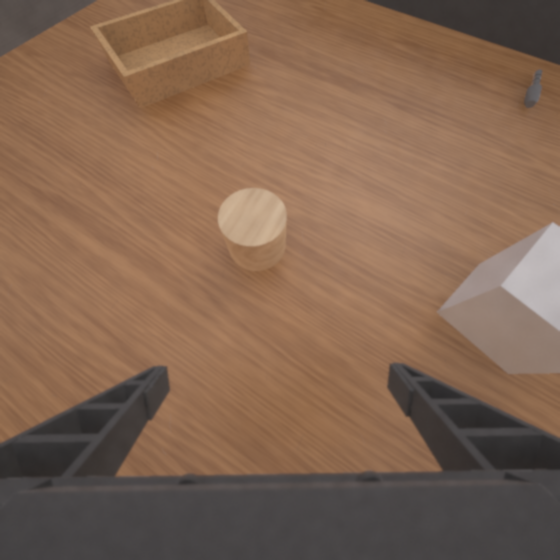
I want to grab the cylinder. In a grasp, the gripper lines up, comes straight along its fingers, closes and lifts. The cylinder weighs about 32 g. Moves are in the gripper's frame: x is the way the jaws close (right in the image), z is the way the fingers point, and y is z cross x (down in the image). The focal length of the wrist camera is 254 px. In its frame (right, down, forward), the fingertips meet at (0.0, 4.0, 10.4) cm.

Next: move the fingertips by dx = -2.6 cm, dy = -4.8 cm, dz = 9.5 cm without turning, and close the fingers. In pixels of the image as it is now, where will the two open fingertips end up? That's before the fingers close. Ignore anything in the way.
(179, 239) and (303, 238)

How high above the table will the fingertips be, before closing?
0.9 cm

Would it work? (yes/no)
yes

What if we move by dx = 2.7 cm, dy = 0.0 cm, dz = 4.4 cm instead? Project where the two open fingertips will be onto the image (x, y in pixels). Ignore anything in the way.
(246, 330) and (401, 328)

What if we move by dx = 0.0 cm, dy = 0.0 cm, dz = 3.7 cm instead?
(197, 336) and (359, 334)

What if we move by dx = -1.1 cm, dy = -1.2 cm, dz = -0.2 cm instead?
(136, 354) and (365, 351)

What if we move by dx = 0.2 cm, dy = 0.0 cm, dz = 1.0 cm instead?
(184, 363) and (383, 361)

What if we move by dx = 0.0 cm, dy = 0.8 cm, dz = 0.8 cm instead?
(178, 382) and (379, 380)

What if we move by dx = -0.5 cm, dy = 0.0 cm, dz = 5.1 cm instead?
(195, 326) and (343, 324)

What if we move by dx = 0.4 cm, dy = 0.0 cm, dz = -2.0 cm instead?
(156, 415) and (425, 411)
